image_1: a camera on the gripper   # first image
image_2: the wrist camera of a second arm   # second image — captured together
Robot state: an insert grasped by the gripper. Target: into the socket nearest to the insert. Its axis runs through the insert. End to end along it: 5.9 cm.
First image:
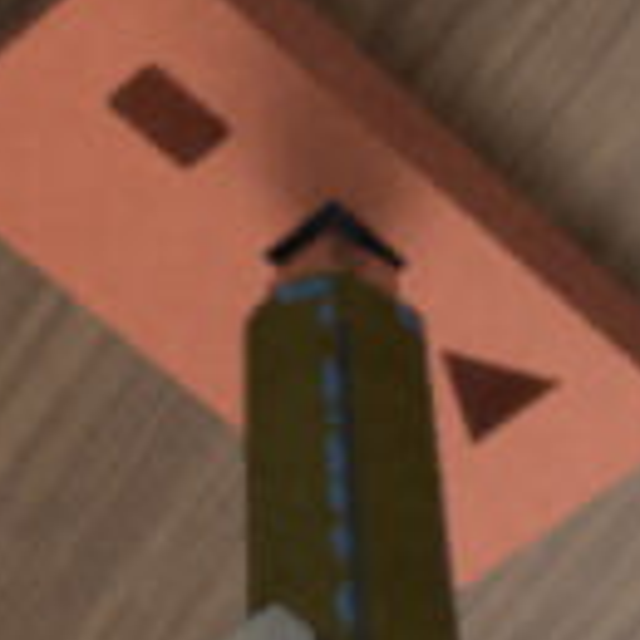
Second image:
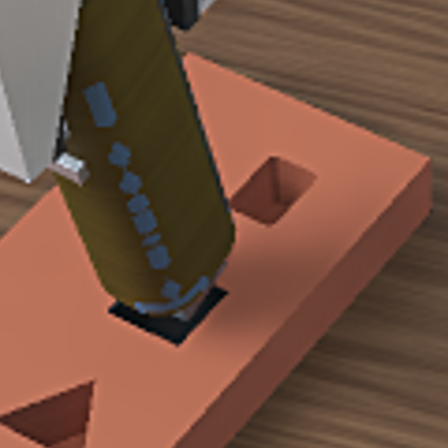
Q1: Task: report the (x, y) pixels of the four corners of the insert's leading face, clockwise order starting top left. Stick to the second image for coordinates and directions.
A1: (171, 248), (220, 273), (187, 320), (138, 294)
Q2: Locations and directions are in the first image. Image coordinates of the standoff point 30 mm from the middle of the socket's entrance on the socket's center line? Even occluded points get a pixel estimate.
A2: (254, 520)
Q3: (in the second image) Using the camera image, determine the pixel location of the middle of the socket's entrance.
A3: (168, 301)
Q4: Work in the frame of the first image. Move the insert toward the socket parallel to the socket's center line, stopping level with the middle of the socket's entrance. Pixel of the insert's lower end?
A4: (337, 246)
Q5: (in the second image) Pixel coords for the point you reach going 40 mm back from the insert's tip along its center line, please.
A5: (100, 73)
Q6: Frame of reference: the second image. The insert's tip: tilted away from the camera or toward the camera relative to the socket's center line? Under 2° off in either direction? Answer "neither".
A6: Away
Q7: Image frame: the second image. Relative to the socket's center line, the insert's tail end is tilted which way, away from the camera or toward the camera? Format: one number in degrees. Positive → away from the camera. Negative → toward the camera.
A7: -14
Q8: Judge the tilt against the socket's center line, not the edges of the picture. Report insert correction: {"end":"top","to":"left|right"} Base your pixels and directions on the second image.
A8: {"end":"top","to":"right"}
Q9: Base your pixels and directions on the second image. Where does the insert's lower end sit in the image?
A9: (179, 283)
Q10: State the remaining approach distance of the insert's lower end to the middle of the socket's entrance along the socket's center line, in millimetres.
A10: 2.6 mm
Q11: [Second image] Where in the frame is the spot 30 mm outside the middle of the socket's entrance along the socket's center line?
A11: (145, 86)
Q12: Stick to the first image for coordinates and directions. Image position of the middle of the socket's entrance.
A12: (335, 259)
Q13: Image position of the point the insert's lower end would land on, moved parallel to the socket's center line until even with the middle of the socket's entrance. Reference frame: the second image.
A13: (181, 301)
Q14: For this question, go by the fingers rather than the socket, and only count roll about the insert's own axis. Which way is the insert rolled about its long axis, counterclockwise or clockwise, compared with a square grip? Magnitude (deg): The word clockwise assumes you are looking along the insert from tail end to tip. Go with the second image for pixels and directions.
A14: 0°
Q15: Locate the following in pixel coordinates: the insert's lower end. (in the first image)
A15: (331, 265)
